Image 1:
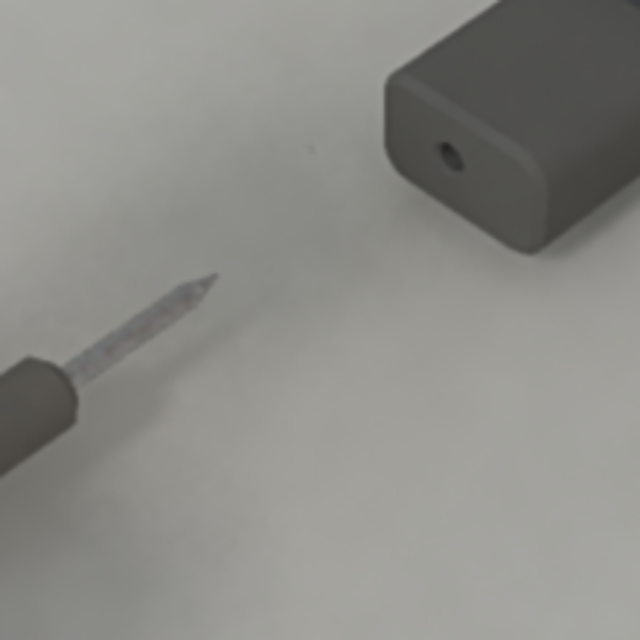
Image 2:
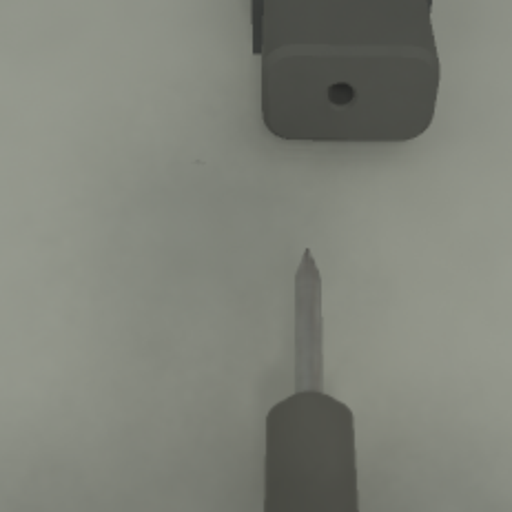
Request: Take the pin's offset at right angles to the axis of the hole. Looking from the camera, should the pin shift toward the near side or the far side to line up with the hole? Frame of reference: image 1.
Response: Near side
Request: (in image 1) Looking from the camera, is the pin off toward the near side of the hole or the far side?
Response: Far side
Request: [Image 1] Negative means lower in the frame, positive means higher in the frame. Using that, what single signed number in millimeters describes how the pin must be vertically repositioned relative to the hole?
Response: -5 mm
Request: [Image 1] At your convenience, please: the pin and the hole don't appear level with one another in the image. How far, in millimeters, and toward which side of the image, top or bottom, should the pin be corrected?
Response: Toward the bottom, 5 mm
